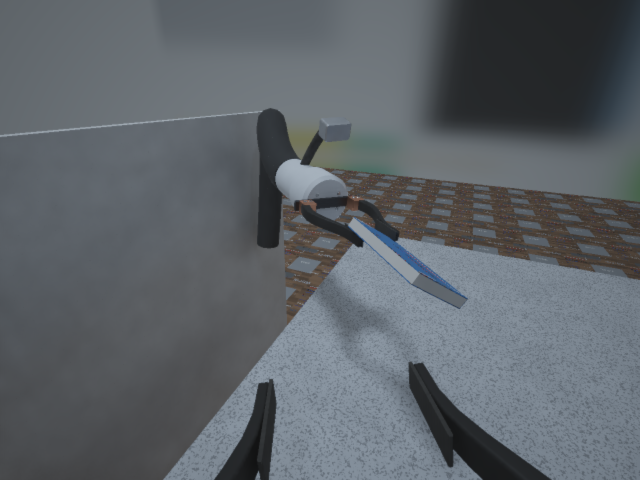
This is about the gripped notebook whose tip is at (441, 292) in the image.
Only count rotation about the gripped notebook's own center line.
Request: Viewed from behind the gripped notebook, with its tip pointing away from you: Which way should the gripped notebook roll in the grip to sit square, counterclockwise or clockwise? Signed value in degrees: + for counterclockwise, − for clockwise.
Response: -31
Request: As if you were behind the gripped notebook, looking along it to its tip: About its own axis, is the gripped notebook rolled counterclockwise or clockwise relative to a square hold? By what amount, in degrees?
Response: counterclockwise, 31 deg
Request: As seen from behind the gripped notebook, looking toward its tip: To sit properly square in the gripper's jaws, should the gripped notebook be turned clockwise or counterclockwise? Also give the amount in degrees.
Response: clockwise, 31 deg
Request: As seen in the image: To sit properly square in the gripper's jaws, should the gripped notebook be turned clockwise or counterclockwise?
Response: counterclockwise
